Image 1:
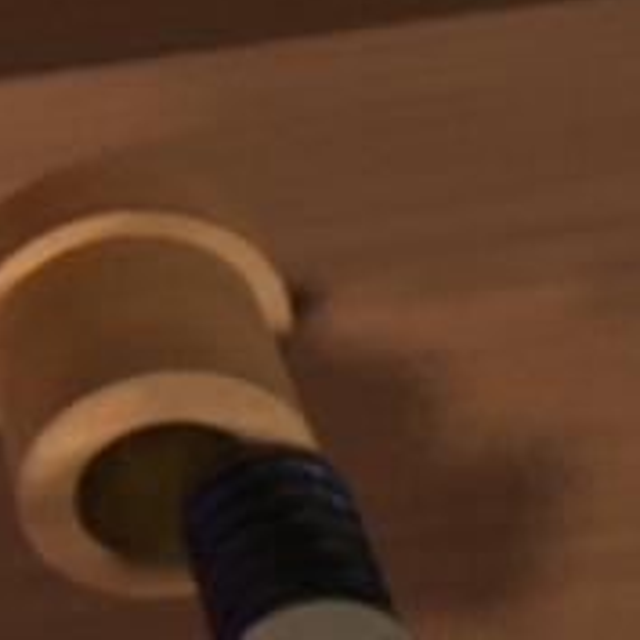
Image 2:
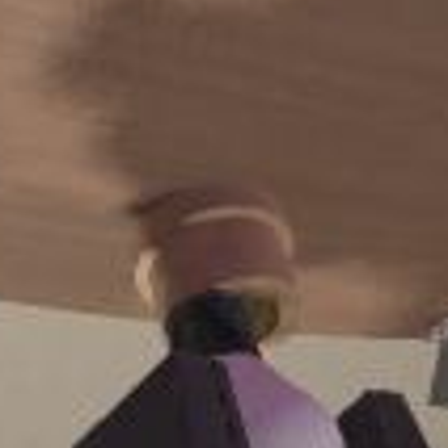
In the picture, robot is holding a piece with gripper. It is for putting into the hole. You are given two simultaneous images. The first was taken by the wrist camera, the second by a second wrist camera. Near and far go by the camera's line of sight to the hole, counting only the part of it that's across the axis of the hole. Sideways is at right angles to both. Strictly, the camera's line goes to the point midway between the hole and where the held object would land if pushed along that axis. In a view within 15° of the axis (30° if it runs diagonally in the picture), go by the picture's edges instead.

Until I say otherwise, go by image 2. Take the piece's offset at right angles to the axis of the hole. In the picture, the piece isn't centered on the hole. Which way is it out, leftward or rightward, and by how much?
Leftward, 4 mm
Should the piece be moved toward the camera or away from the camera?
away from the camera
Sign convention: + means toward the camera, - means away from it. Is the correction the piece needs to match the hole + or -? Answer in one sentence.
The correction is -.
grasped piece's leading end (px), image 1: (261, 503)
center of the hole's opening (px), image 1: (169, 492)
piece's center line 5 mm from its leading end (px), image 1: (283, 569)
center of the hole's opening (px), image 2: (235, 327)
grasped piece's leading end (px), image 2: (204, 316)
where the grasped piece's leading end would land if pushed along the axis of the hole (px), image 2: (204, 315)
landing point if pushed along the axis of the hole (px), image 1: (260, 501)
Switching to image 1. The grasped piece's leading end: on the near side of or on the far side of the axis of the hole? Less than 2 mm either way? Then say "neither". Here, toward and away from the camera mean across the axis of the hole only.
far side
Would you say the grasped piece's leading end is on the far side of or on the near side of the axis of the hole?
far side
